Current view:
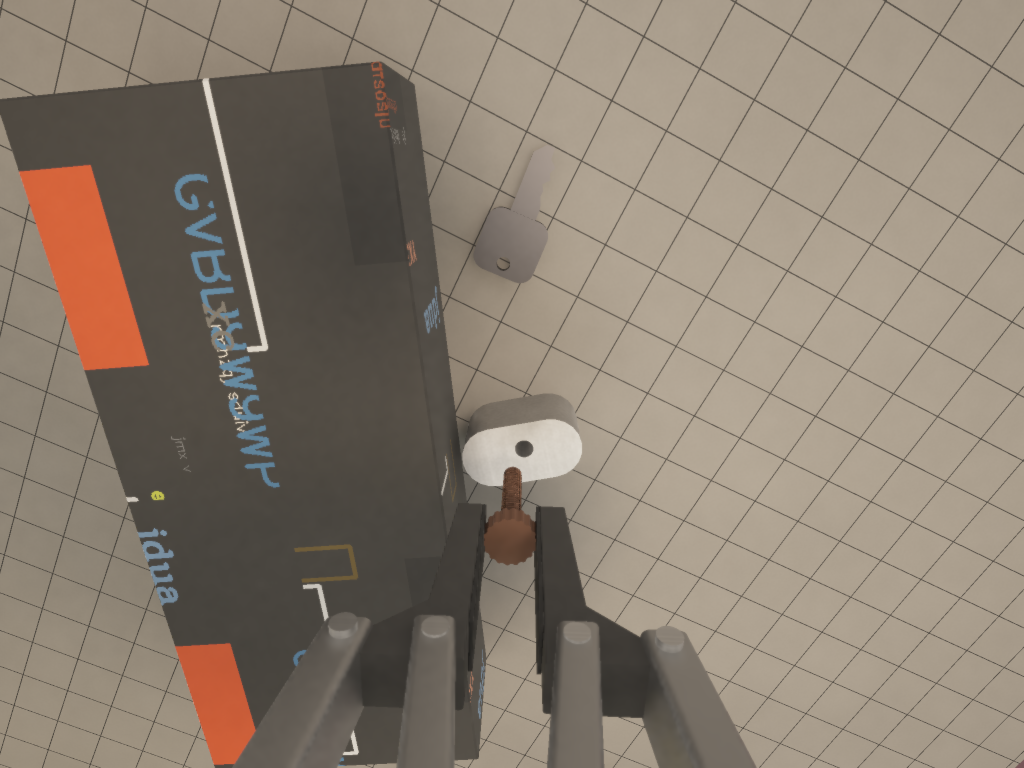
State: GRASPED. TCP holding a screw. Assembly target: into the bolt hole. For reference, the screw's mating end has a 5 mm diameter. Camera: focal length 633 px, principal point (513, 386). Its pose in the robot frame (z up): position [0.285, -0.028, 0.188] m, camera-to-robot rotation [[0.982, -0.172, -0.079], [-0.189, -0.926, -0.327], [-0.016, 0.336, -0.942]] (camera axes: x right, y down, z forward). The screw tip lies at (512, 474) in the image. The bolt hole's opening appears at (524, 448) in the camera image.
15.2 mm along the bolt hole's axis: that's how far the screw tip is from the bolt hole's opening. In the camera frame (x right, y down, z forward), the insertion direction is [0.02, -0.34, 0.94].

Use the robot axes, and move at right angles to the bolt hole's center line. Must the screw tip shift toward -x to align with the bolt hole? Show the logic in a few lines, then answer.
Move to the right ≈ 3.0 mm, along [0.98, -0.20, 0.00]
Move further from the camera ≈ -0.4 mm, along [-0.20, -0.98, 0.00]
x: 3.0 × 0.98 + -0.4 × -0.2 = 3.0 mm
So: No
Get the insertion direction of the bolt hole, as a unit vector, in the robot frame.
[0.00, 0.00, -1.00]
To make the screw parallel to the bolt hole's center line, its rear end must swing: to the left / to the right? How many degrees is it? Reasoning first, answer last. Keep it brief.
Tip at (512, 474)
30 mm back along its center line: (510, 537)
If it were straight, that would be at (510, 537)
The difference has a component of 0.2 px to the left
At about 4.49 px/mm, that's 0.2 / 4.49 = 0.0 mm
Its rear end leans asin(0.0 / 30) = 0° that way
So: 0°
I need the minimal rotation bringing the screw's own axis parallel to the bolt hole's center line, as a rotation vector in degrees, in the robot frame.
[0, 0, 0]
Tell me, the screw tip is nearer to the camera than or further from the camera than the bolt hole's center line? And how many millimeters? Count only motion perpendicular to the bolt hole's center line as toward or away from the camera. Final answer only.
0.4 mm further
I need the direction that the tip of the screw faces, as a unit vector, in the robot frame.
[0.00, 0.00, -1.00]
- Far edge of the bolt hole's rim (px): (523, 457)
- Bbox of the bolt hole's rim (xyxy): [514, 440, 533, 457]
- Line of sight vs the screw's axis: 28°
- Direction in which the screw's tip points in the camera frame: [0.02, -0.34, 0.94]
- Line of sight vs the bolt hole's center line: 25°
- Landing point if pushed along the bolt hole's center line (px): (513, 449)
